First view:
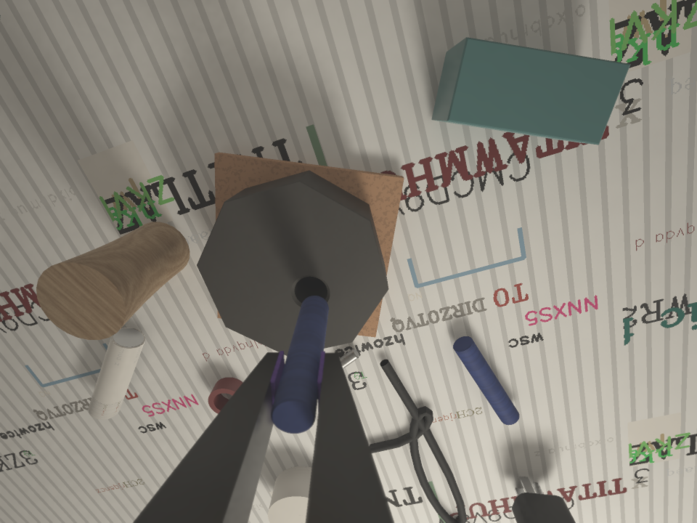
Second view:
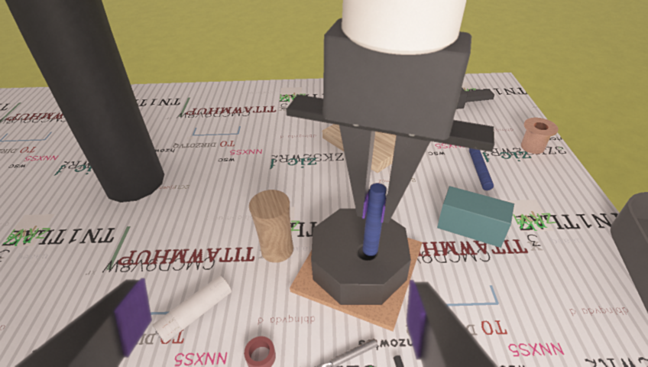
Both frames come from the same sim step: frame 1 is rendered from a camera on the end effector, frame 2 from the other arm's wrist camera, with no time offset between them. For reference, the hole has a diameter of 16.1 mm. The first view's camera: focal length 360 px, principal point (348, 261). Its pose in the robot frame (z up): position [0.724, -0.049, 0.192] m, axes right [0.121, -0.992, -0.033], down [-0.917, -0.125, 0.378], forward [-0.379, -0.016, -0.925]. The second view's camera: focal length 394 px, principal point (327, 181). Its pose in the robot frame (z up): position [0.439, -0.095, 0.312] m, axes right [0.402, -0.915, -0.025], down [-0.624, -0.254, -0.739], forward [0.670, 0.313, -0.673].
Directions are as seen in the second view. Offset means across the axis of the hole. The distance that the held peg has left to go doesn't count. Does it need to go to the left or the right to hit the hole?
left
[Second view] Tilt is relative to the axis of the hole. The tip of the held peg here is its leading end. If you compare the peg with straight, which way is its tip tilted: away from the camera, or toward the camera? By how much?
Toward the camera, 3 degrees
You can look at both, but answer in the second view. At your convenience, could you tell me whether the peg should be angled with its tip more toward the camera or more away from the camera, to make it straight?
Away
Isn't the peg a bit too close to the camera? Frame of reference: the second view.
Yes
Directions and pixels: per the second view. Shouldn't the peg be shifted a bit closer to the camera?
No
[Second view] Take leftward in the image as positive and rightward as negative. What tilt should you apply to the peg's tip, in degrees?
-2°
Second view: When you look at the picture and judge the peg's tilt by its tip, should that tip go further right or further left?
The tip should go further right.
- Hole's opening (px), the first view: (310, 292)
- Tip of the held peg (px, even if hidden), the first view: (315, 307)
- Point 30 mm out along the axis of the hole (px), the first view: (300, 327)
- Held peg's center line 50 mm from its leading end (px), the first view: (301, 375)
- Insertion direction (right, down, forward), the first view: [0.03, -0.38, 0.93]
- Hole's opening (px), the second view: (367, 251)
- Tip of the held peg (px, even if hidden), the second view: (370, 249)
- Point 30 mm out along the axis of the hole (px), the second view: (368, 228)
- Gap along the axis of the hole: 8.1 mm
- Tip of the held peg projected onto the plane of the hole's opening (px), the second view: (369, 255)
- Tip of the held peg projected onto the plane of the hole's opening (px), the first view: (317, 299)
